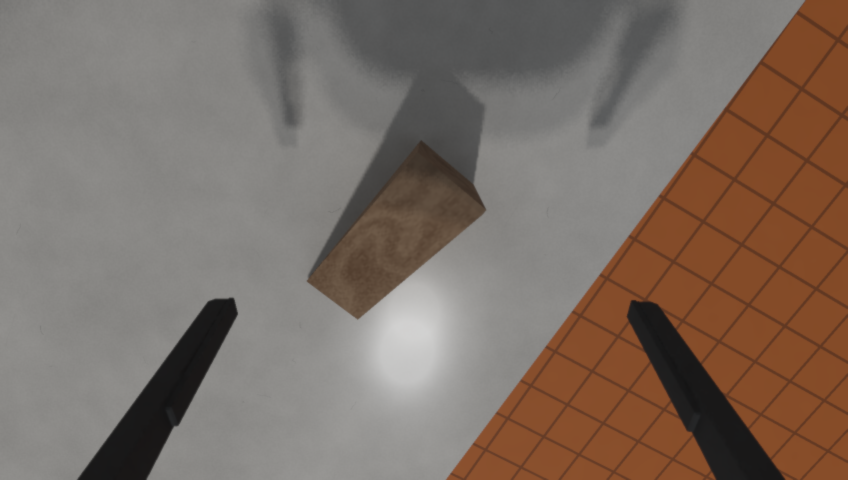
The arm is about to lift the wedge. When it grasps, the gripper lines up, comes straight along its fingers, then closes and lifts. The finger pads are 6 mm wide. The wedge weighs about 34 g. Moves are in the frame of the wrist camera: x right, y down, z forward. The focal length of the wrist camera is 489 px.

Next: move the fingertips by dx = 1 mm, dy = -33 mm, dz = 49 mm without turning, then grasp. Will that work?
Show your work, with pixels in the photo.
Open fingertips: (288, 198) and (575, 199)
Their height above the table: 19 mm
Way in: clear.
The fingers overlap it by 25 mm from their tips.
Width at the pads: 41 mm
Once gripped, the pads press on it about 5° from head-on.
Weight: about 34 g
Center of mass: (403, 222)
The pads can hold that.
Answer: Yes
